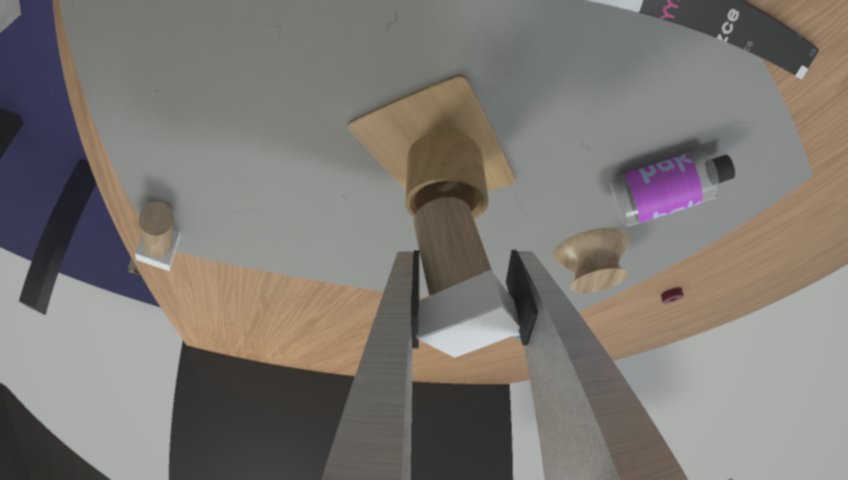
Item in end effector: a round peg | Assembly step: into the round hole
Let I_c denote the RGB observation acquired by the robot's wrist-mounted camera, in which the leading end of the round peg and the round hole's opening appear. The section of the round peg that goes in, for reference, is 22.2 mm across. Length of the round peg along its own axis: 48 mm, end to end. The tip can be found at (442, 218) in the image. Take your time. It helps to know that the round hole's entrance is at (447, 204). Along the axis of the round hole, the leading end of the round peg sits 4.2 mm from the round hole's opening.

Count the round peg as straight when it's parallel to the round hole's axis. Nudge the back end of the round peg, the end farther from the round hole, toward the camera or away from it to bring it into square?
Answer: Away from it
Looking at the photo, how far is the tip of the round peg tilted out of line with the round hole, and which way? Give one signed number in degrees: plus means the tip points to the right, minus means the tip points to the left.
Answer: -11°
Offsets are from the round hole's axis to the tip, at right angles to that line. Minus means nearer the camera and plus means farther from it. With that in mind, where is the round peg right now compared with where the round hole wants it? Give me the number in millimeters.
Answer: +3.1 mm
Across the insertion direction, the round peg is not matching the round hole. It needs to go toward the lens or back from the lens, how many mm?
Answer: Toward the lens, 3.1 mm.
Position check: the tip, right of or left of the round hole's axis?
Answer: Left
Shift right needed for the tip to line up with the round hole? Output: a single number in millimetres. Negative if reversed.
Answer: 2.0
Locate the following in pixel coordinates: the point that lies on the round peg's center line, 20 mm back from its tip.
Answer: (454, 261)
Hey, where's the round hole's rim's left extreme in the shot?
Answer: (414, 205)
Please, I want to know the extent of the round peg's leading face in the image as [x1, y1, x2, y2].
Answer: [413, 197, 470, 237]
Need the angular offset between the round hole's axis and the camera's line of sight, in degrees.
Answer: 55°
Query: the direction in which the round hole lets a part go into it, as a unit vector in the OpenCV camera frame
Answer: [0.00, -0.87, 0.49]
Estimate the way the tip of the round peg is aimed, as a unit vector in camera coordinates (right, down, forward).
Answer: [-0.18, -0.77, 0.61]
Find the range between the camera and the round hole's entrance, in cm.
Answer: 13.0 cm
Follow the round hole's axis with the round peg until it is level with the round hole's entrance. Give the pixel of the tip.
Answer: (442, 209)
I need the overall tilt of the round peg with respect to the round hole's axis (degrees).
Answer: 14°
